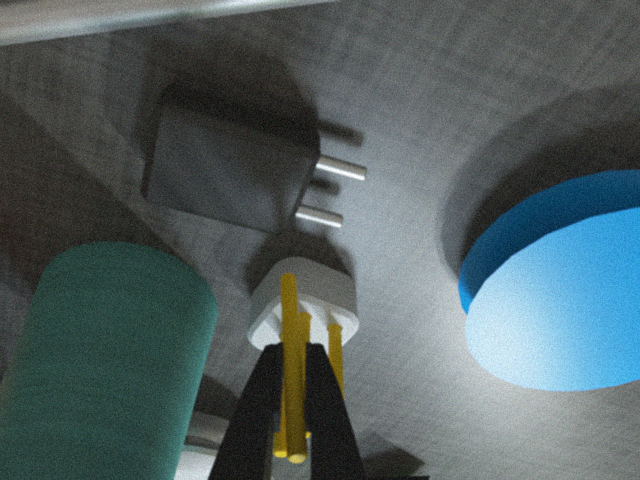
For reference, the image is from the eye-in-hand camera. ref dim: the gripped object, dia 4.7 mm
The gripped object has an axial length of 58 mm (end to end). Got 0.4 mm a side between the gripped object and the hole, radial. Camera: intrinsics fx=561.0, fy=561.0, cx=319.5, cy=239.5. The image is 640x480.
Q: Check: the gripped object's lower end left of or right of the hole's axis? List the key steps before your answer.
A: Tip at (288, 277), hole at (316, 347)
Gap along the axis ≈ 3.8 mm
Pushed straight in, it lands at (288, 268)
Its miss has a component of 29.9 px left
Scale that way ≈ 3.03 px/mm
Offset = 29.9 / 3.03 = 9.9 mm
Answer: Left
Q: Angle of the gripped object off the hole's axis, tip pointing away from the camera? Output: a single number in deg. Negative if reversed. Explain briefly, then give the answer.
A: If it were straight, the gripped object would be seen about 46° from end-on
It's seen about 44° from end-on
Its back end leans 46 - 44 = 2° toward the camera, so its tip points away from the camera
Answer: 2
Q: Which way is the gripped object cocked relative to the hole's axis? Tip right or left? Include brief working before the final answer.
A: Tip at (288, 277)
50 mm back along its center line: (295, 426)
If it were straight, that would be at (280, 431)
The difference has a component of 15.7 px right
At about 4.27 px/mm, that's 15.7 / 4.27 = 3.7 mm
Its back end leans asin(3.7 / 50) = 4° that way, so its tip points left
Answer: Left
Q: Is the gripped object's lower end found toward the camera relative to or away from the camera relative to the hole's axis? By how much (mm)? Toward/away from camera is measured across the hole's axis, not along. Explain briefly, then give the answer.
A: Tip at (288, 277), hole at (316, 347)
Gap along the axis ≈ 3.8 mm
Pushed straight in, it lands at (288, 268)
Its miss has a component of 78.0 px toward the camera
Scale that way ≈ 1.97 px/mm
Offset = 78.0 / 1.97 = 39.6 mm
Answer: Toward, 39.6 mm
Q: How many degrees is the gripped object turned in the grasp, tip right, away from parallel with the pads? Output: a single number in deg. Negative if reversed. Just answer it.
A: -4
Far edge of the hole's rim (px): (316, 352)
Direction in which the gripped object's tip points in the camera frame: [-0.08, -0.65, 0.76]
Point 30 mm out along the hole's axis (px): (316, 425)
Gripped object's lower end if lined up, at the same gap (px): (316, 356)
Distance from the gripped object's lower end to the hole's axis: 40.8 mm
